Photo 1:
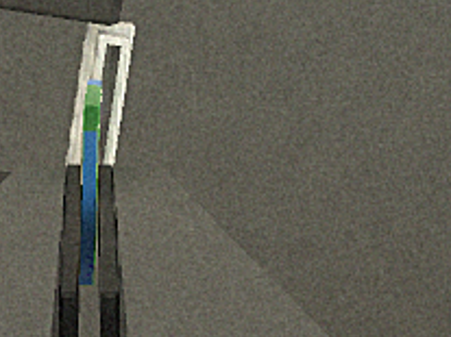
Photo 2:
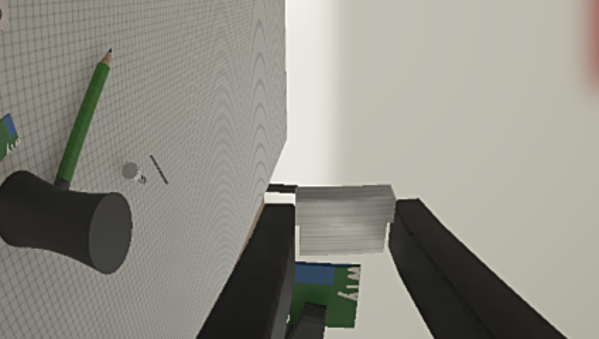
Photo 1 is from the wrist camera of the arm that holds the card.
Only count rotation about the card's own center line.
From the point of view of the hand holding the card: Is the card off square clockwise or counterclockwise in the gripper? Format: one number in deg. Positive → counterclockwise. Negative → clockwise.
-2
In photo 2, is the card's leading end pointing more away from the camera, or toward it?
Toward
